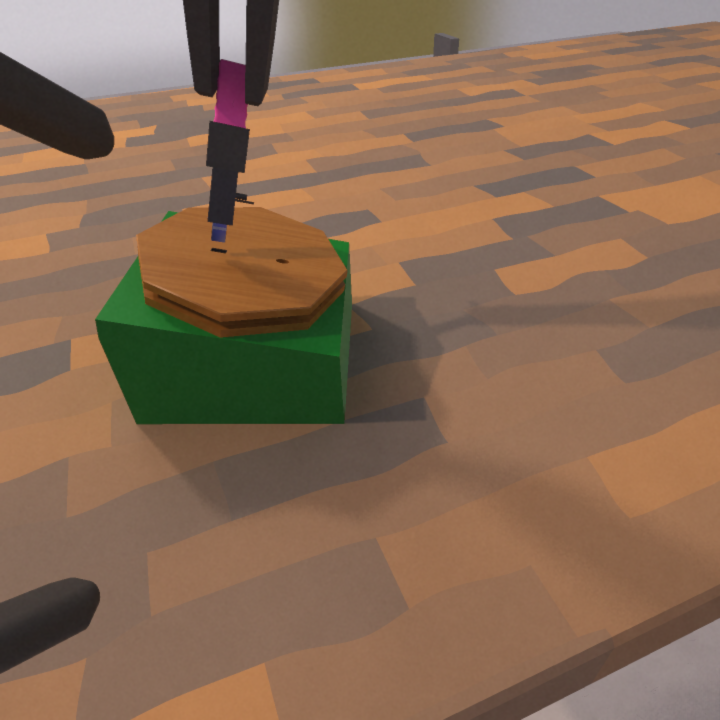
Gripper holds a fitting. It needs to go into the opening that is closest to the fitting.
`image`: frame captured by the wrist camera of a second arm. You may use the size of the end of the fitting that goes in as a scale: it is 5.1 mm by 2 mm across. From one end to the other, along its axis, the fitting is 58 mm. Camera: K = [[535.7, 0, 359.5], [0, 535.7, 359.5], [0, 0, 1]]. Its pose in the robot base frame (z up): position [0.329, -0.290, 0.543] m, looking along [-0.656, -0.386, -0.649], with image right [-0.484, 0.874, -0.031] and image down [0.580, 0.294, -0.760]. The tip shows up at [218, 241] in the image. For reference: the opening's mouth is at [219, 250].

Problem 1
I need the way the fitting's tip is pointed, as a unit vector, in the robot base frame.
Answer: [0.45, 0.02, -0.89]

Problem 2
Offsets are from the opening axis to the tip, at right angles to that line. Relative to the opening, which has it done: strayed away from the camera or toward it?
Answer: toward

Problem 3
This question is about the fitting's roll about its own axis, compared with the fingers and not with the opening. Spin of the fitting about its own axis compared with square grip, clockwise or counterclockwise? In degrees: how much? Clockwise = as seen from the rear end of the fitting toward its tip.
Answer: Can't tell exactly from this view: somewhere between 9 degrees clockwise and 23 degrees counterclockwise. A closer look or another angle would help.

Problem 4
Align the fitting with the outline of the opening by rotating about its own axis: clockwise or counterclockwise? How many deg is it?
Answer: Hard to tell from this view: somewhere between 28 degrees clockwise and 4 degrees counterclockwise. A closer look or another angle would help.

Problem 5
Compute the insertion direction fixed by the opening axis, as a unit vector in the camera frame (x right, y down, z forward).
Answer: [-0.18, 0.75, 0.64]

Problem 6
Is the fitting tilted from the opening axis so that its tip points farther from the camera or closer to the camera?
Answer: Closer

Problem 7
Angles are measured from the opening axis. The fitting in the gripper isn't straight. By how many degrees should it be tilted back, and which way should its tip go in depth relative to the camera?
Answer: 24°, tip away from the camera

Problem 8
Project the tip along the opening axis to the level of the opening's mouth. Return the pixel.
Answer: [218, 252]

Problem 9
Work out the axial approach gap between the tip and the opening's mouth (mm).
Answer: 4.7 mm

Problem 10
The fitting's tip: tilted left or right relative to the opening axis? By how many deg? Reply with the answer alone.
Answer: Left, 5 degrees

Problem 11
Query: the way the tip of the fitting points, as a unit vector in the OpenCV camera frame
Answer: [-0.17, 0.95, 0.28]

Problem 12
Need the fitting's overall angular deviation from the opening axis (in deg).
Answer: 24 degrees
